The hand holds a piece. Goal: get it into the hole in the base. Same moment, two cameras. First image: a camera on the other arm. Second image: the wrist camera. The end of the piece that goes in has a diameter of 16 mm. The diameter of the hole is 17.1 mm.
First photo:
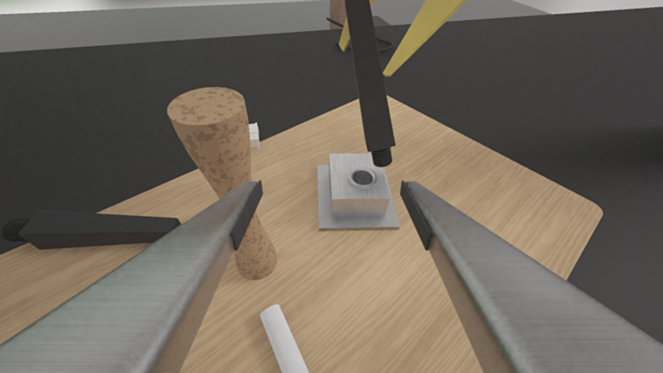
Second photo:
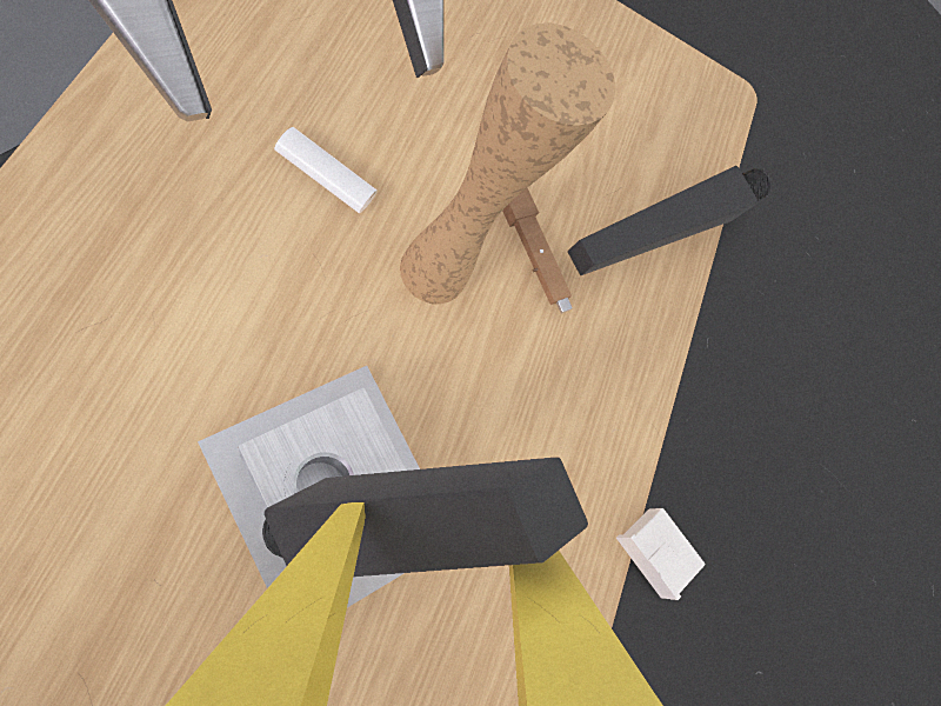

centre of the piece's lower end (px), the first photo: (382, 162)
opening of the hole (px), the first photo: (362, 176)
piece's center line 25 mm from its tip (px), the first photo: (378, 135)
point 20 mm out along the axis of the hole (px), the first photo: (365, 157)
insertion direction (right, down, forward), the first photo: [-0.04, 0.69, 0.72]
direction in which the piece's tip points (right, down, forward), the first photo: [0.25, 0.76, 0.61]
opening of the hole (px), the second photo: (324, 482)
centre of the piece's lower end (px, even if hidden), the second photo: (287, 529)
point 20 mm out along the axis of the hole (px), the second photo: (330, 476)
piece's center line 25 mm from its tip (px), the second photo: (321, 526)
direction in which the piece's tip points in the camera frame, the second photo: [-0.58, 0.24, 0.78]
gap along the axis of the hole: 8.6 mm
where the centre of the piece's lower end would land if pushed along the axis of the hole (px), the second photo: (286, 530)
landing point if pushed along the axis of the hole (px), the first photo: (381, 169)

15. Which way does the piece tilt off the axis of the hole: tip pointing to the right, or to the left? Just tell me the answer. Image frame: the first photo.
right

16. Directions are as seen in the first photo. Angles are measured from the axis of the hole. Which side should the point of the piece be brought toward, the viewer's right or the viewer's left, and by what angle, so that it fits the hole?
The viewer's left, 17.6°

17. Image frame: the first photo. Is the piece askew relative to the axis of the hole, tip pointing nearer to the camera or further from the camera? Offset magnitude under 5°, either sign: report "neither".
neither

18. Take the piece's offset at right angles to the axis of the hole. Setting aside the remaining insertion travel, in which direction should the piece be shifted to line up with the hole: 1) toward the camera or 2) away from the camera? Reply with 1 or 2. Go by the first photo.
1

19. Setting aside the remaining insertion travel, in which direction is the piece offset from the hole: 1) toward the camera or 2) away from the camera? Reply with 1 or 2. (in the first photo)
2

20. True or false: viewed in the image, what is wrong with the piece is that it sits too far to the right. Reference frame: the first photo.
True

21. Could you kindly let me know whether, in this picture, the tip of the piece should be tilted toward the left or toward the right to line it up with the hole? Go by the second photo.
The tip should be tilted toward the right.

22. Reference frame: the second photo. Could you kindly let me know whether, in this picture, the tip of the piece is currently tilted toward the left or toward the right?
The tip is tilted toward the left.
